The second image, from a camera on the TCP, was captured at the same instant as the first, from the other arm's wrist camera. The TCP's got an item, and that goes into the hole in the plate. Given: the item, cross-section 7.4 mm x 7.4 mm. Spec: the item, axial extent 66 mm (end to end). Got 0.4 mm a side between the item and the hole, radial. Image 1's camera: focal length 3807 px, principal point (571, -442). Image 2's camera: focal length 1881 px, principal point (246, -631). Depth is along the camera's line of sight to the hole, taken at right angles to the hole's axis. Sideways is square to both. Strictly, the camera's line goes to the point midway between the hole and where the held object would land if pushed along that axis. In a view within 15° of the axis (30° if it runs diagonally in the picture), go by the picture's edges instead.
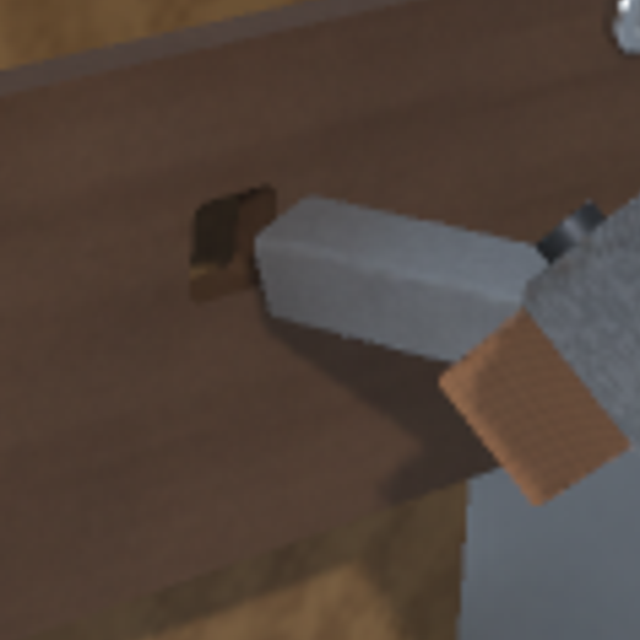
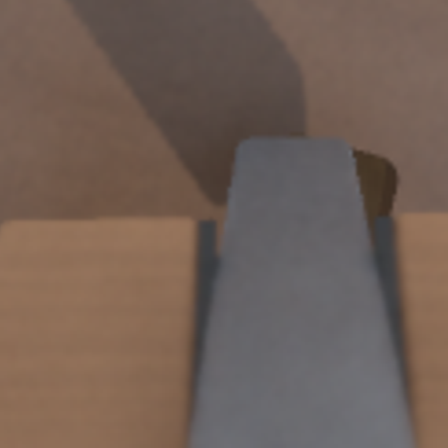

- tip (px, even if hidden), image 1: (289, 255)
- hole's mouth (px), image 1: (233, 244)
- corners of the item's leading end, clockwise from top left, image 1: (252, 239), (308, 197), (326, 270), (270, 313)
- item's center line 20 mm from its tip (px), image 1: (489, 303)
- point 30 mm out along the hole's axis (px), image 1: (505, 375)
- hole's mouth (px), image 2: (327, 211)
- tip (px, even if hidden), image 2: (294, 198)
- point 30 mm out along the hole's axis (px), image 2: (415, 269)
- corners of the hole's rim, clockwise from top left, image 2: (281, 128), (402, 162), (373, 297), (250, 262)
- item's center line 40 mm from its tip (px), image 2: (299, 373)
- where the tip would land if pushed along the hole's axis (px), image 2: (288, 194)
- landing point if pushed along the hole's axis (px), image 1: (260, 241)
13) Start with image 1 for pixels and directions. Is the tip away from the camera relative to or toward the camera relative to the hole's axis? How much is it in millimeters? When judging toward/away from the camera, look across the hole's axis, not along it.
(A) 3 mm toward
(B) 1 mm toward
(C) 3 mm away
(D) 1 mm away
C
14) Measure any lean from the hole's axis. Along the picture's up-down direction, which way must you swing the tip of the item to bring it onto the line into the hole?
Upward
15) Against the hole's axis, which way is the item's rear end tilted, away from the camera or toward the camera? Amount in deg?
away, 1°
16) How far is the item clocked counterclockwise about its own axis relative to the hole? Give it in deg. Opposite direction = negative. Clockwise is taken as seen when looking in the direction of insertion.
16
